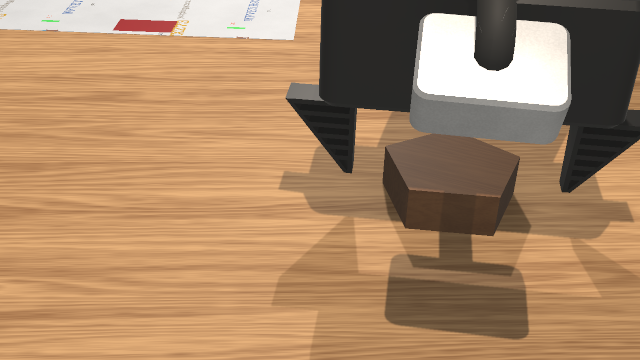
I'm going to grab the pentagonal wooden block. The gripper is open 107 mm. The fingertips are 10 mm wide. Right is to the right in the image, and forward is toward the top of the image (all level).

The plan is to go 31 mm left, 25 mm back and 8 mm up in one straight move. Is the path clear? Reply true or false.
true
